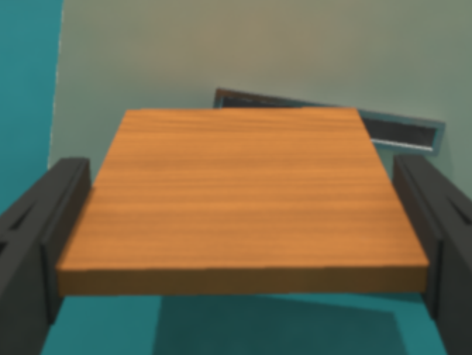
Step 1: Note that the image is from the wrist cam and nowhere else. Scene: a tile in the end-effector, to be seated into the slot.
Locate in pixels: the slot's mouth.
(328, 123)
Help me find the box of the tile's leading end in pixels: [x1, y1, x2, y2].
[127, 107, 355, 128]
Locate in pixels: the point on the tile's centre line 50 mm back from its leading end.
(242, 224)
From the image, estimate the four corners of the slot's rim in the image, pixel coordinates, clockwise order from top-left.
(223, 97), (437, 129), (432, 148), (219, 117)
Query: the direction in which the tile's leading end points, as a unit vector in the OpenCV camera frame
[-0.02, -0.28, 0.96]
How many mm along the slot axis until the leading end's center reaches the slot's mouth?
7.7 mm
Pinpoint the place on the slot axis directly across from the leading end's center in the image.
(332, 135)
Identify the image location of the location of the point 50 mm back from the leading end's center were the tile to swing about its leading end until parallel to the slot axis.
(242, 224)
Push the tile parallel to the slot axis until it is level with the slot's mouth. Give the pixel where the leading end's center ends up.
(241, 106)
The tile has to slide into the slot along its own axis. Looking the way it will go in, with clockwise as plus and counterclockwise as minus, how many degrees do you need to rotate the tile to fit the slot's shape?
+9°
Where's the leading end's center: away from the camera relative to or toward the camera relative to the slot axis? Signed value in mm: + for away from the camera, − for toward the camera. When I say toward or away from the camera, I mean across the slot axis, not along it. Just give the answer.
-8.0
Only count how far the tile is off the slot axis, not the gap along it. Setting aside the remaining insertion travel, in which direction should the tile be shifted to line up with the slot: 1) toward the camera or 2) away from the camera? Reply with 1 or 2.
2
